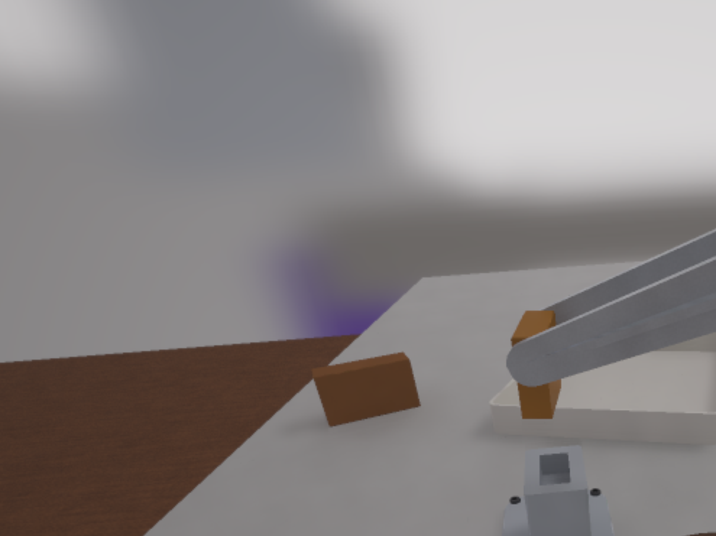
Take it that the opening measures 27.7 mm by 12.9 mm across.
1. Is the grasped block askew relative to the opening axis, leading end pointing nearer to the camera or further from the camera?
further
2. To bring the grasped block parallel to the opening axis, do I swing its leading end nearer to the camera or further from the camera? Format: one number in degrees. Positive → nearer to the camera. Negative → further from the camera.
+7
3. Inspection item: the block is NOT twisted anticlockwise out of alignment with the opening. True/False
True
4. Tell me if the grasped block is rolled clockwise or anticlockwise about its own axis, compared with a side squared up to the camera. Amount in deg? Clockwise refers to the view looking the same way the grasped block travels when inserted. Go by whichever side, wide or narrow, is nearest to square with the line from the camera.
clockwise, 12°
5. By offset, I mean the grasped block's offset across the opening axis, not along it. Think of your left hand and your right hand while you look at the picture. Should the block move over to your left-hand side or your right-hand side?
It should move over to the right-hand side.
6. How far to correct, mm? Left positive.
-1.8 mm
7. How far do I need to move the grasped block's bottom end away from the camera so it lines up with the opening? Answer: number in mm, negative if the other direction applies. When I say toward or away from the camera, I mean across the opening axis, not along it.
-1.3
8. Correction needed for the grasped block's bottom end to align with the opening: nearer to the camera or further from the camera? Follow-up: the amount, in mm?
nearer, 1.3 mm
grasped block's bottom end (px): [542, 402]
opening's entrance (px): [554, 468]
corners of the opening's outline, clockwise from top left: [539, 455], [567, 452], [571, 482], [539, 485]
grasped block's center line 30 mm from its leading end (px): [534, 331]
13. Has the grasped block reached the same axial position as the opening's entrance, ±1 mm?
no
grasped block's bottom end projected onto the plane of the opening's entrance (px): [550, 467]
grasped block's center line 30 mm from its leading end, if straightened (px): [534, 328]
